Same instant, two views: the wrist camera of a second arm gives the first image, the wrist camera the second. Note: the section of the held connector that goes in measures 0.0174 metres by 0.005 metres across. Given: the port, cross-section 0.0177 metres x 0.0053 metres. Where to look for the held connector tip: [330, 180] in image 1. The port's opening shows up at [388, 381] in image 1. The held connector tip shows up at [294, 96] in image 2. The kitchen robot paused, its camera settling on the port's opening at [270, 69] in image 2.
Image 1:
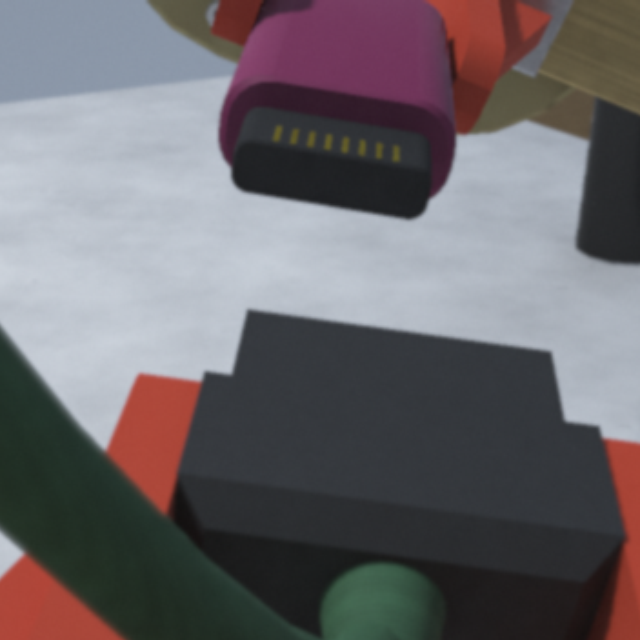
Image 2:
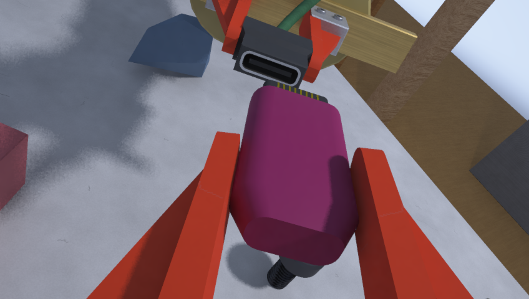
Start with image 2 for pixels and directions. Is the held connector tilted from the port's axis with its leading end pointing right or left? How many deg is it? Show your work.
Leading end at [294, 96]
30 mm back along its center line: [294, 166]
If it were straight, that would be at [294, 166]
The difference has a component of 0.0 px left
At about 5.12 px/mm, that's 0.0 / 5.12 = 0.0 mm
Its tail end leans asin(0.0 / 30) = 0° that way
Final answer: 0°
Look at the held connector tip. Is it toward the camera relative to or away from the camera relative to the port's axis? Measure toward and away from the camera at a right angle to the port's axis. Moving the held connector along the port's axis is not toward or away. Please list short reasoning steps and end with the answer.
Image 2: leading end at [294, 96], port at [270, 69]
Image 1: leading end at [330, 180], port at [388, 381]
Let g be the gap along the axis, d the offset away from image 2's camera, and s the offset to the right in image 2
s ≈ 7.4 mm
In image 2 it looks 6.0 mm out along the axis: 0.4 g + 0.91 d - 0.07 s = 6.0
In image 1 it looks 17.2 mm out along the axis: 0.53 g - 0.77 d + 0.36 s = 17.2
Solving: g = 23.1 mm, d = -3.0 mm
Final answer: toward
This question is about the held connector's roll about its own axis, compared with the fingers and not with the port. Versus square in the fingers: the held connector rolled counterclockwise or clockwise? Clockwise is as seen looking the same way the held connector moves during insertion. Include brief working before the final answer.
Across its leading end, its midline runs from [262, 86] to [326, 106]
Square in the fingers, that would run from [261, 92] to [328, 100]
So it's rolled about 12° clockwise
Final answer: clockwise
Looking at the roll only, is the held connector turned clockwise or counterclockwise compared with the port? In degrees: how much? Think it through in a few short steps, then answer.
Across its leading end, its midline runs from [262, 86] to [326, 106]
Matched to the port, that would run from [263, 85] to [325, 107]
So it's rolled about 2° counterclockwise
Final answer: counterclockwise, 2°
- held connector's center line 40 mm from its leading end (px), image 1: [350, 44]
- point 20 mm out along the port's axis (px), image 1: [392, 258]
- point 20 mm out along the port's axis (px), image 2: [266, 99]
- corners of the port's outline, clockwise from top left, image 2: [245, 51], [299, 71], [293, 85], [240, 66]
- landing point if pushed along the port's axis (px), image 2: [294, 61]
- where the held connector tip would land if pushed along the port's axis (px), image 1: [312, 309]
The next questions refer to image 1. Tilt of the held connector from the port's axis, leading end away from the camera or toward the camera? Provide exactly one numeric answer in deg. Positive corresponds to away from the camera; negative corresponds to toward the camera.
0
